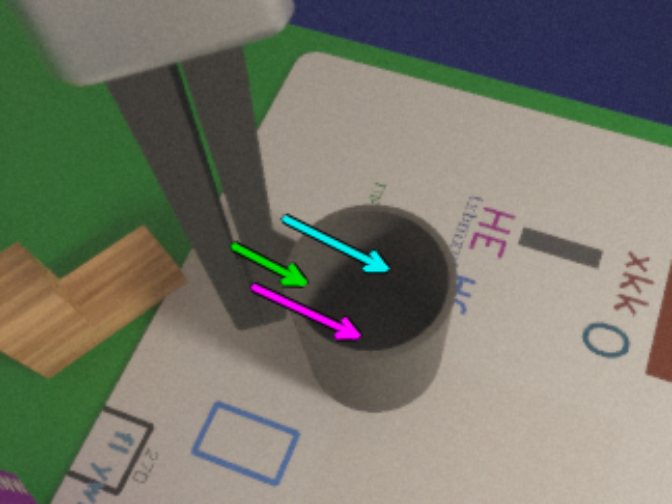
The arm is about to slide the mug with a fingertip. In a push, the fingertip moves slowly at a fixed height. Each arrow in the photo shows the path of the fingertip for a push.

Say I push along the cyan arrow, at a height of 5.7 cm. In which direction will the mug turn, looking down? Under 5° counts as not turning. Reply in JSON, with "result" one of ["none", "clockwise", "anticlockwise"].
{"result": "clockwise"}
